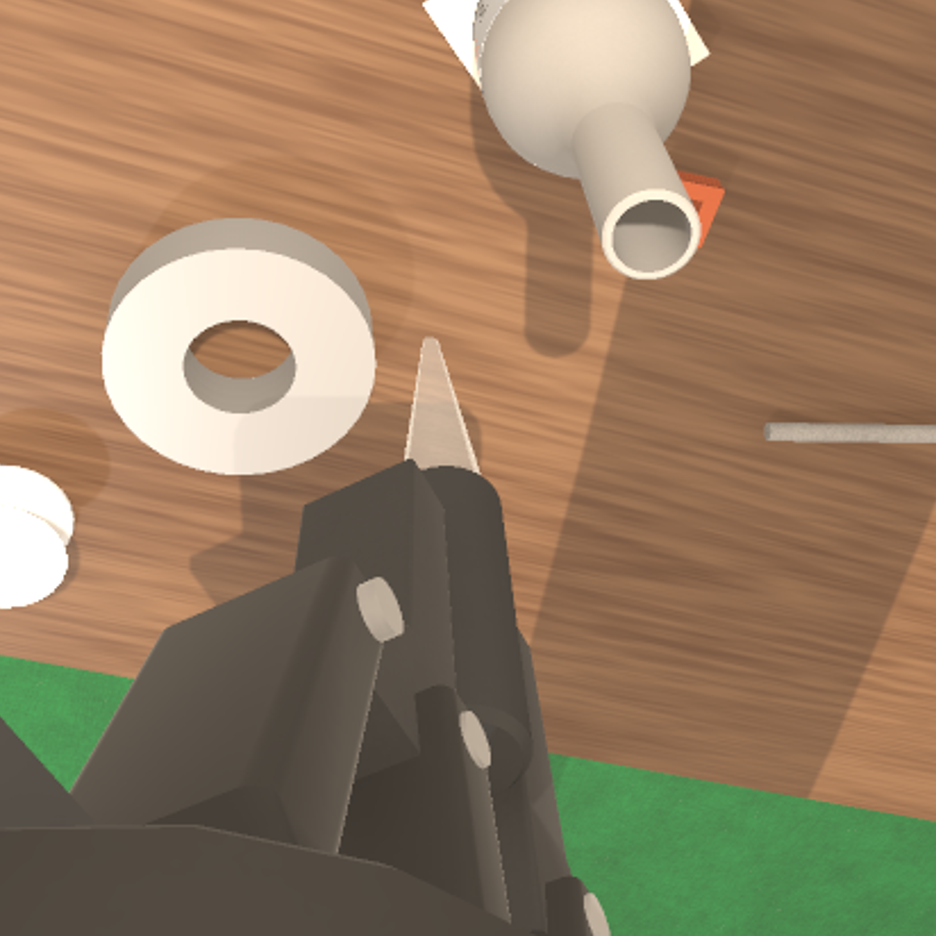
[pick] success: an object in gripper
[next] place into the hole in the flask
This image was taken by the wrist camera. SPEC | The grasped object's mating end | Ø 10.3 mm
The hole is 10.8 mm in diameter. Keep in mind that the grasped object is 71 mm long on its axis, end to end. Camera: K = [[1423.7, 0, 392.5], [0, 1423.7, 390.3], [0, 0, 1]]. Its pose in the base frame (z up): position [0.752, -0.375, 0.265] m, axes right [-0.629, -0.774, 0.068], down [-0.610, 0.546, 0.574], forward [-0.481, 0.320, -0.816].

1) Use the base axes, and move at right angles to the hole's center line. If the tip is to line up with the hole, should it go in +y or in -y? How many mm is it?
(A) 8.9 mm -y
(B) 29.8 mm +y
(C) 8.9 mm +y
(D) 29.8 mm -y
D

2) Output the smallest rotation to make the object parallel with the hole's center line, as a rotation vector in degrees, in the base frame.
[2, 3, 0]

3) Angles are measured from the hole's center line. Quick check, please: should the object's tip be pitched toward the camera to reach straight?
No

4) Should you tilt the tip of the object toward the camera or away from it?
away

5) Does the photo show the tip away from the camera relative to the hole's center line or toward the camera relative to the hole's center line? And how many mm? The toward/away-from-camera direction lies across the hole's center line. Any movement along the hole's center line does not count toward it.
Away, 2.3 mm

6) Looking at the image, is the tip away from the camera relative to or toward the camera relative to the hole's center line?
Away

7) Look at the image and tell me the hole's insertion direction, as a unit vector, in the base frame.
[-0.10, 0.01, -1.00]

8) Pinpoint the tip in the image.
(430, 343)

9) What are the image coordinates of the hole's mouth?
(651, 236)

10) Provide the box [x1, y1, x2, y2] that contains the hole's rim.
[612, 199, 691, 272]

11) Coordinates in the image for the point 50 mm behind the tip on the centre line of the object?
(450, 604)

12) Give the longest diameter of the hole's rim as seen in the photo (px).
81 px

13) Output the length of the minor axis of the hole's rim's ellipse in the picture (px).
71 px

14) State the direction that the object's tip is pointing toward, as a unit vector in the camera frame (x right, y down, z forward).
[-0.02, -0.56, 0.83]

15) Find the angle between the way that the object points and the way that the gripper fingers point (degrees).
4°

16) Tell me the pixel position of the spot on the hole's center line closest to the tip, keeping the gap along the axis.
(666, 272)

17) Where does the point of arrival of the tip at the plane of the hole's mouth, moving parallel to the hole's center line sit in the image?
(427, 304)
